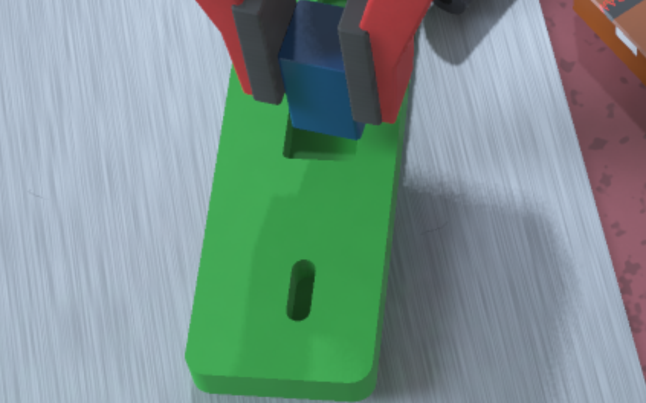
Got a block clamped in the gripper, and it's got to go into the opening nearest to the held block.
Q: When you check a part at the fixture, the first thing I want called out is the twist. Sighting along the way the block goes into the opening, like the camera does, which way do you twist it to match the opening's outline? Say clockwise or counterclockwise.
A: counterclockwise

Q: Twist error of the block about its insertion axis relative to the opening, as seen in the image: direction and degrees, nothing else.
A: clockwise 10°

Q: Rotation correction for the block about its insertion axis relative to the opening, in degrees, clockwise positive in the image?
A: -10

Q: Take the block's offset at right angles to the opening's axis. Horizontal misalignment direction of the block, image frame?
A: right

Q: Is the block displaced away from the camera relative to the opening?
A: No

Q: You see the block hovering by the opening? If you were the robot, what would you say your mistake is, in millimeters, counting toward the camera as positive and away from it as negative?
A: +1.2 mm

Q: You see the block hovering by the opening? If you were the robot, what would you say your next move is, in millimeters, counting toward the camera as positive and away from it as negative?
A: -1.2 mm
